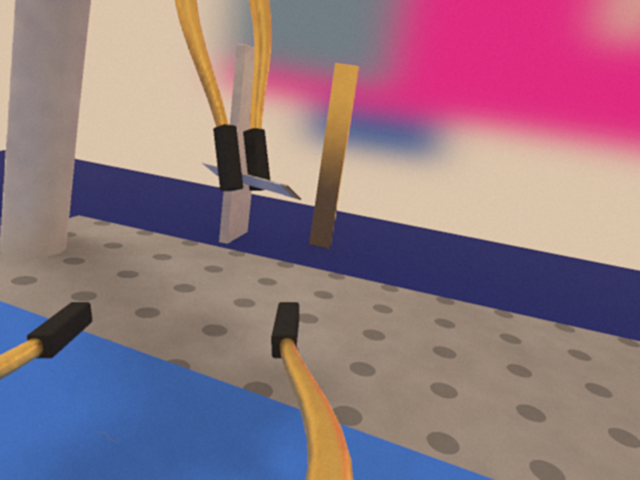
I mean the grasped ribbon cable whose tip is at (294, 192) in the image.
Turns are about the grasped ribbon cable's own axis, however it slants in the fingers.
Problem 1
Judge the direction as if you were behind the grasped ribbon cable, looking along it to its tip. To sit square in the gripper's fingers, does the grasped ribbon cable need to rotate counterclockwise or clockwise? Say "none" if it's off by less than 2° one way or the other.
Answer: clockwise

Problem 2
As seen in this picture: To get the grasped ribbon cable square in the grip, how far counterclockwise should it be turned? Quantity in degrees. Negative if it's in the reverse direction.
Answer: 31
